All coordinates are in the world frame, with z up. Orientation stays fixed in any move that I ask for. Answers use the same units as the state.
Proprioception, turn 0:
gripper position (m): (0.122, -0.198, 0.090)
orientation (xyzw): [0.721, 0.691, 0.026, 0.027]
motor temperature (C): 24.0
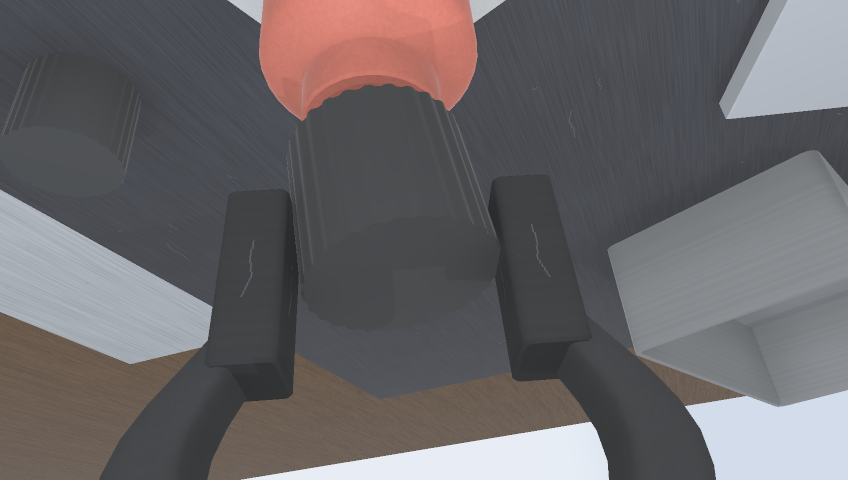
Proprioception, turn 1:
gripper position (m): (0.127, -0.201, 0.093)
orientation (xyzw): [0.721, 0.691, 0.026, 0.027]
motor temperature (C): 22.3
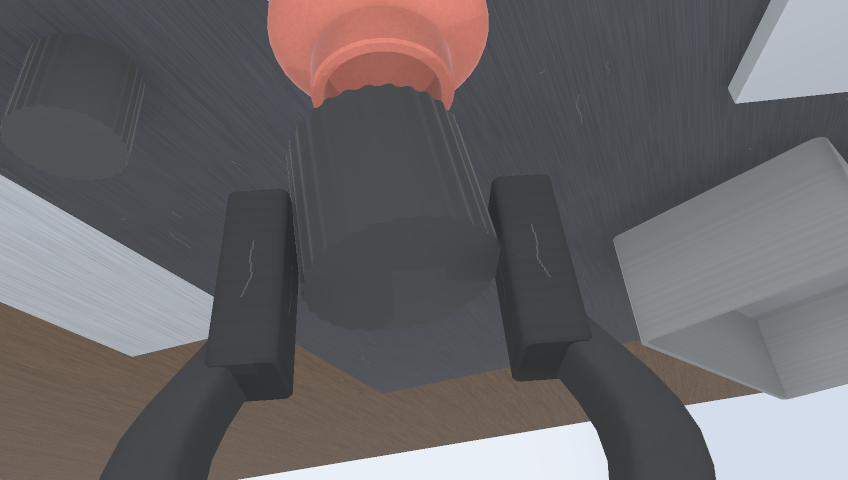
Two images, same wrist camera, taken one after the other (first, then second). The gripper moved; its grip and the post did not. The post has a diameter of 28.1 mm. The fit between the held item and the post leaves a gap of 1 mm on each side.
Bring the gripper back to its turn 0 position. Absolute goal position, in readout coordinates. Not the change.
(0.122, -0.198, 0.090)

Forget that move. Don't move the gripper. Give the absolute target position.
(0.127, -0.201, 0.093)
